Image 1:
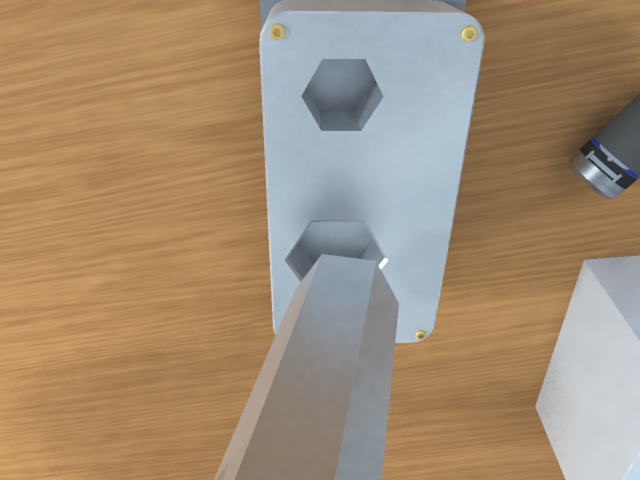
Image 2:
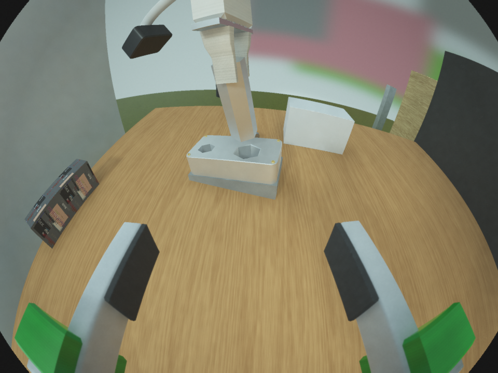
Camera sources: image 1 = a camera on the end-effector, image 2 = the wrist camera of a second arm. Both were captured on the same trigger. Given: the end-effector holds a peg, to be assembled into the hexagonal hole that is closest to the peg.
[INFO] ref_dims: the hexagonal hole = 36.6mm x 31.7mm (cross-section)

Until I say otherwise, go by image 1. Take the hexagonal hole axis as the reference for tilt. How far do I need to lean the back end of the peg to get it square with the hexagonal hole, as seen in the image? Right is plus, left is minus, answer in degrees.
12.3°

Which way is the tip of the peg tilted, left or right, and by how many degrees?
Right, 12.3 degrees

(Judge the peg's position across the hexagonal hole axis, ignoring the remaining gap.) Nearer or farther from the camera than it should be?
nearer

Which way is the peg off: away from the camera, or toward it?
toward

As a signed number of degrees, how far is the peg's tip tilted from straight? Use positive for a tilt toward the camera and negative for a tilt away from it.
-4.5°

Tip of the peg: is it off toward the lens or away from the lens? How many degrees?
Away from the lens, 4.5°

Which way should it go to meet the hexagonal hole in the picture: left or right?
Left

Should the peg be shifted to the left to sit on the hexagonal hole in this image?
Yes

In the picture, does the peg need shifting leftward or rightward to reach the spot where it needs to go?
It needs shifting leftward.
